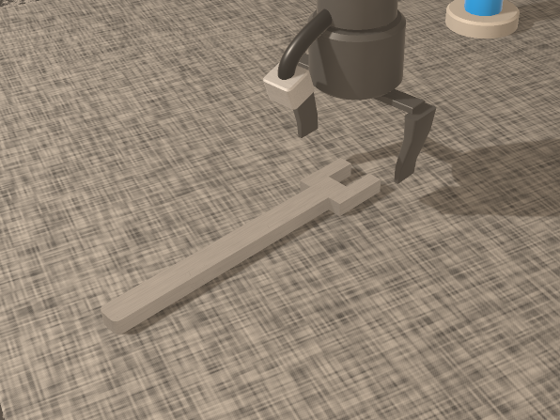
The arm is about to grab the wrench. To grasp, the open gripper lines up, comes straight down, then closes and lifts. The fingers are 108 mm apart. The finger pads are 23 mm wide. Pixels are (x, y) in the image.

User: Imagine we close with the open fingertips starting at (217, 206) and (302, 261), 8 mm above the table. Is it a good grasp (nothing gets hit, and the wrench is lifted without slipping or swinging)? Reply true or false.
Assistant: true
